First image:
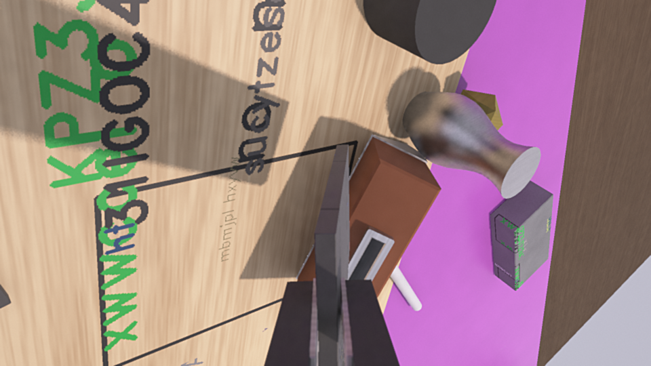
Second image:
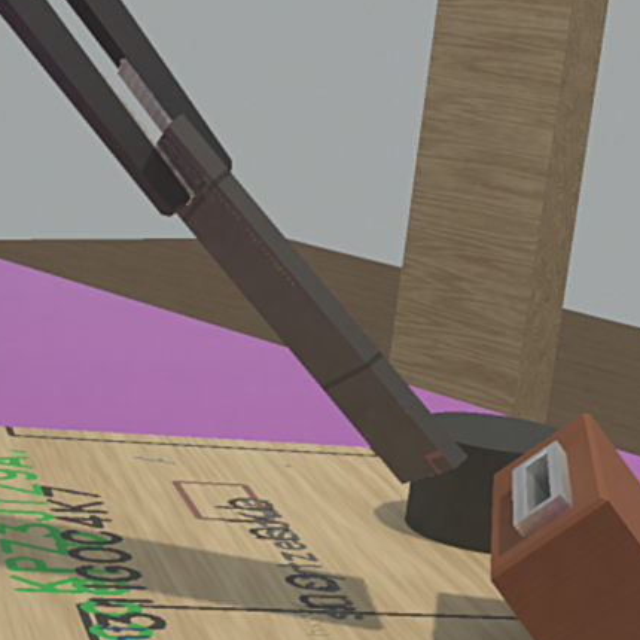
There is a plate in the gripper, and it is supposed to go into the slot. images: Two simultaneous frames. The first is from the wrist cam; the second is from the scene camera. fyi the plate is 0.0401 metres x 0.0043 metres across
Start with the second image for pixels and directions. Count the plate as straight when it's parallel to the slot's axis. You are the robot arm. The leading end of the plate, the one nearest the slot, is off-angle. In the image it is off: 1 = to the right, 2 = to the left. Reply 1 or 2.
1
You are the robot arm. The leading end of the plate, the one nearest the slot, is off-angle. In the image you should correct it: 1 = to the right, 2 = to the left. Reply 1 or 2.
2
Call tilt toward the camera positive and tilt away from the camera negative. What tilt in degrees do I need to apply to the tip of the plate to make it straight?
-2°
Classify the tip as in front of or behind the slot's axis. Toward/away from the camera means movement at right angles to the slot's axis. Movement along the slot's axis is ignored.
Behind
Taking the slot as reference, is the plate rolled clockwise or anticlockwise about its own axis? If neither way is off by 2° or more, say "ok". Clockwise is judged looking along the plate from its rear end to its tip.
Anticlockwise
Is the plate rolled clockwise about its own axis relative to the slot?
No
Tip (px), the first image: (343, 196)
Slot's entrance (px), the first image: (354, 282)
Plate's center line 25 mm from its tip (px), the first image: (341, 216)
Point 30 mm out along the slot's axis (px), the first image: (357, 320)
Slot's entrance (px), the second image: (536, 480)
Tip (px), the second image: (433, 471)
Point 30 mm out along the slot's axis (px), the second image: (453, 368)
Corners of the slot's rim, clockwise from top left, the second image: (524, 465), (545, 451), (549, 497), (526, 513)
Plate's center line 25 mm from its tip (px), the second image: (365, 389)
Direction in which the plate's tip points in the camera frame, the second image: [0.64, 0.77, 0.03]
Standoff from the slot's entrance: 8.2 mm
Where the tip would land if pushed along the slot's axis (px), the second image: (454, 499)
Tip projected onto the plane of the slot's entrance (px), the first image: (343, 189)
